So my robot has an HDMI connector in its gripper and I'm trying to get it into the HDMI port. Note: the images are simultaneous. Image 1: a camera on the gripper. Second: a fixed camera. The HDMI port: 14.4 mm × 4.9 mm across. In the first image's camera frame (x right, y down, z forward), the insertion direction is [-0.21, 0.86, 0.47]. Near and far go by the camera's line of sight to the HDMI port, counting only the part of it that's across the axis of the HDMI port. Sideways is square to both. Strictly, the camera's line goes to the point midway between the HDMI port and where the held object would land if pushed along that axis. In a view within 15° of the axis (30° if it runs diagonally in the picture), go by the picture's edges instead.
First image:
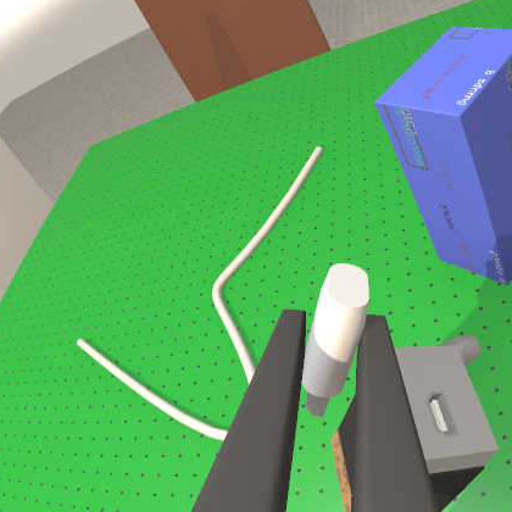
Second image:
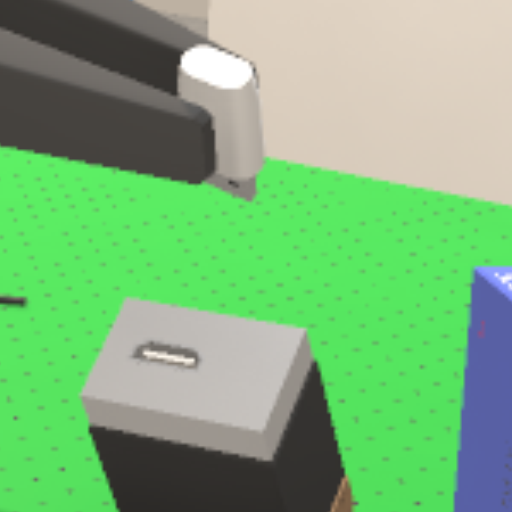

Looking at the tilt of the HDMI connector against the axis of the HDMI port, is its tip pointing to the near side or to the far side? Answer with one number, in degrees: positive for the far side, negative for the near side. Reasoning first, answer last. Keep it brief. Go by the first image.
Tip at (315, 395)
30 mm back along its center line: (341, 307)
If it were straight, that would be at (345, 319)
The difference has a component of 8.9 px to the far side
At about 3.28 px/mm, that's 8.9 / 3.28 = 2.7 mm
Its back end leans asin(2.7 / 30) = 5° that way, so its tip points to the near side
Answer: -5
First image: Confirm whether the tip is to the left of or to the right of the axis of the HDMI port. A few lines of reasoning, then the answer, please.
Tip at (315, 395), HDMI port at (441, 413)
Gap along the axis ≈ 10.6 mm
Pushed straight in, it lands at (307, 416)
Its miss has a component of 115.0 px left
Scale that way ≈ 3.57 px/mm
Offset = 115.0 / 3.57 = 32.2 mm
Answer: left
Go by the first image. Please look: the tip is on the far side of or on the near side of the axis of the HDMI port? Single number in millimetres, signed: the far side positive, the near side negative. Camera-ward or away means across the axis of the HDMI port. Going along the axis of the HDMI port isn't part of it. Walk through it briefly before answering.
The first image: tip at (315, 395), HDMI port at (441, 413)
The second image: tip at (228, 184), HDMI port at (167, 354)
Let g be the gap along the axis, d the offset away from the first image's camera, and s the offset to the right in the first image
s ≈ -32.2 mm
In the first image it looks -14.0 mm out along the axis: 0.65 g + 0.75 d + 0.12 s = -14.0
In the second image it looks 31.1 mm out along the axis: 0.64 g - 0.72 d - 0.24 s = 31.1
Solving: g = 10.8 mm, d = -22.9 mm
Answer: -22.9
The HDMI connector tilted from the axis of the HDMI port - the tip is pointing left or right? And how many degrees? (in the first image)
right, 4°
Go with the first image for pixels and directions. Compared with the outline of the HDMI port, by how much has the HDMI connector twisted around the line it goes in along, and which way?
Clockwise, 13°.
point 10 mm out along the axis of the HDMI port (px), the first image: (454, 394)
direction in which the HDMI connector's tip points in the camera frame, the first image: [-0.19, 0.91, 0.37]
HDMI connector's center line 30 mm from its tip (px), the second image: (218, 89)
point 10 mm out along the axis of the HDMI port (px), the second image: (158, 324)
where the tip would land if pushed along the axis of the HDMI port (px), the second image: (236, 216)
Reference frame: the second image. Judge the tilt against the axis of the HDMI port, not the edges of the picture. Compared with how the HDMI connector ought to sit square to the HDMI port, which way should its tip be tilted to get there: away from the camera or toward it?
Toward it
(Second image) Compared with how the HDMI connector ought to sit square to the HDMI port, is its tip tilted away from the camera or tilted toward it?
Away from the camera
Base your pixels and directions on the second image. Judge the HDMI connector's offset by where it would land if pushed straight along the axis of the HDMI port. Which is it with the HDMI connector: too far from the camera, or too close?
Too far from the camera, 32.6 mm.
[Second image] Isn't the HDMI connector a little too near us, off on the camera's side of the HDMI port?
No
